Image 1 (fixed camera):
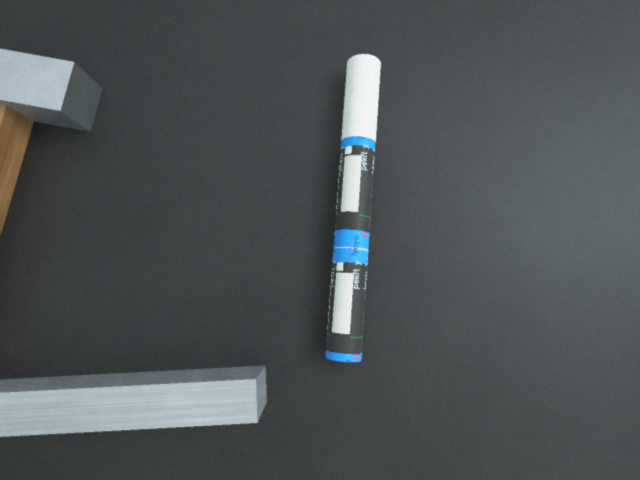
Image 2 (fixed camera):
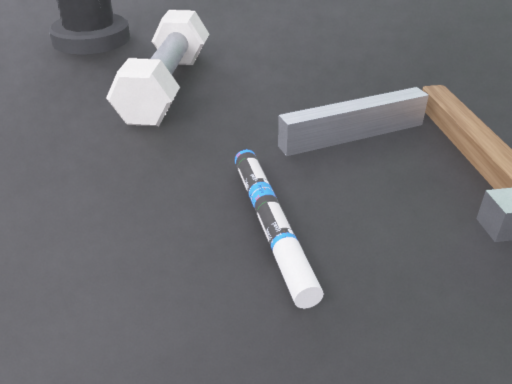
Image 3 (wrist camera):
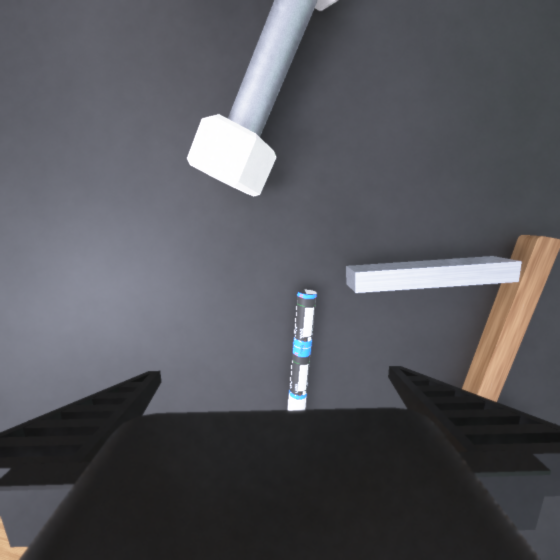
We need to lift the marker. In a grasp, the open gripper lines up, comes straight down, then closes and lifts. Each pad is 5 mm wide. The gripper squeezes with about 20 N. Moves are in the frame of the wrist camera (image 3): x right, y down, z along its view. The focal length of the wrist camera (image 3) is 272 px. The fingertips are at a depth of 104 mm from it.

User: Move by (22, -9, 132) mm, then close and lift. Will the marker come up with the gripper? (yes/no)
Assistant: yes

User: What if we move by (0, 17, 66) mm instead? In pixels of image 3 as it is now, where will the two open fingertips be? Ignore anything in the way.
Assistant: (207, 366) and (346, 363)

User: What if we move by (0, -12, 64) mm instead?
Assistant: (206, 320) and (347, 318)
